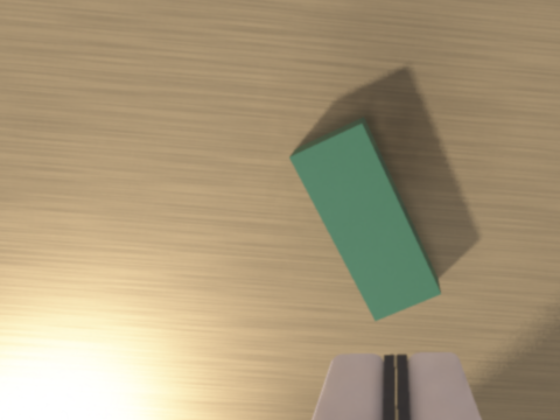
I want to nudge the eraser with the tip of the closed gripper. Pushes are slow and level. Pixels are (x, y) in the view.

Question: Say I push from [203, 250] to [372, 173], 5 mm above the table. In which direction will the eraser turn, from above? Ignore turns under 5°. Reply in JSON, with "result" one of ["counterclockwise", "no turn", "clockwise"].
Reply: {"result": "clockwise"}
